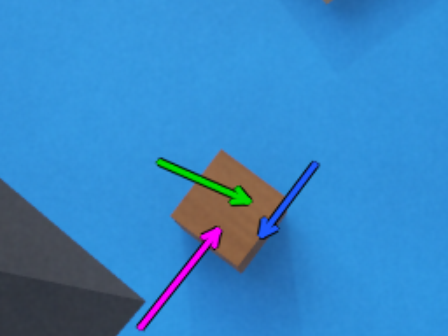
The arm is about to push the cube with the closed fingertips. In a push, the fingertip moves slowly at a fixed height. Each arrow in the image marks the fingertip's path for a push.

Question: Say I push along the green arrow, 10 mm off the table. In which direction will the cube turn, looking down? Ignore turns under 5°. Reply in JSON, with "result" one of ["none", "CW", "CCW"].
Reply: {"result": "CW"}
